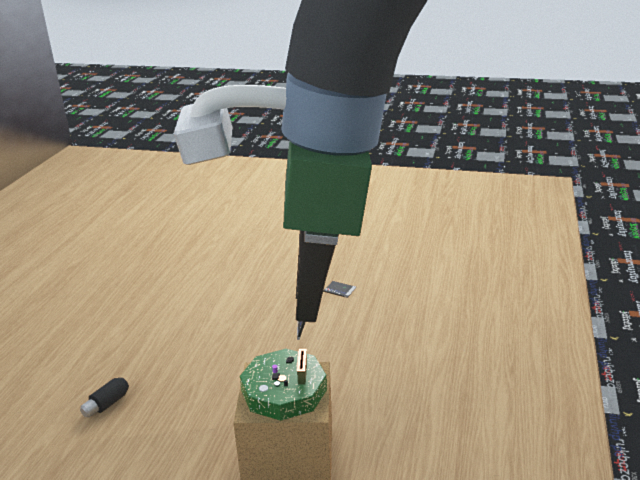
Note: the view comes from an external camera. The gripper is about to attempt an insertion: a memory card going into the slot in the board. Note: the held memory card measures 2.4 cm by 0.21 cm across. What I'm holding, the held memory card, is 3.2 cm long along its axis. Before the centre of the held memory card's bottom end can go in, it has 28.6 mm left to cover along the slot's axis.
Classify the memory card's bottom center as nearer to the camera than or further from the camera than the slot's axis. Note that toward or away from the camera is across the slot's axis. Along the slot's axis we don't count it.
Further
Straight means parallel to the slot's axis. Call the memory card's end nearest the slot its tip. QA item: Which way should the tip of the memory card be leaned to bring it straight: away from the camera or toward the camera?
The tip should be leaned 14° toward the camera.
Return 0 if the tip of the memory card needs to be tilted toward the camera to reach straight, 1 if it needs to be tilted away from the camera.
0
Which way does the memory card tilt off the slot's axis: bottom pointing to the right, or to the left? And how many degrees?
15° left
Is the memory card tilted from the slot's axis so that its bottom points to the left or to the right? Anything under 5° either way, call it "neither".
Left
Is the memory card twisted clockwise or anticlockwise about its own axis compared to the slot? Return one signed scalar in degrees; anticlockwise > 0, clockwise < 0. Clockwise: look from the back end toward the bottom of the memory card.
+3
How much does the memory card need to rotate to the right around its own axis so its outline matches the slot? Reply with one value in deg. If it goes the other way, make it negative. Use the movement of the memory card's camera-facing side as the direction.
-3
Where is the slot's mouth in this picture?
(301, 359)
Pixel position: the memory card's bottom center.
(298, 328)
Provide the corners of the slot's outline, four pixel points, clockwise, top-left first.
(300, 350), (304, 350), (302, 369), (299, 369)
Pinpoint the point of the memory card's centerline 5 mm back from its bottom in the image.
(299, 324)
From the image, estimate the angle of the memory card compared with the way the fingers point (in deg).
15
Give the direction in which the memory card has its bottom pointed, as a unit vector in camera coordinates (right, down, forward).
[-0.24, 0.72, 0.65]
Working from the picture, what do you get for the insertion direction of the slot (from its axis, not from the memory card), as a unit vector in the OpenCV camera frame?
[0.04, 0.87, 0.48]
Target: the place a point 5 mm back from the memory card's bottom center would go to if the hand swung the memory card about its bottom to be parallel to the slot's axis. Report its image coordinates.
(298, 323)
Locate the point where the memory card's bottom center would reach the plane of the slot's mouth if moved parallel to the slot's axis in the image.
(300, 357)
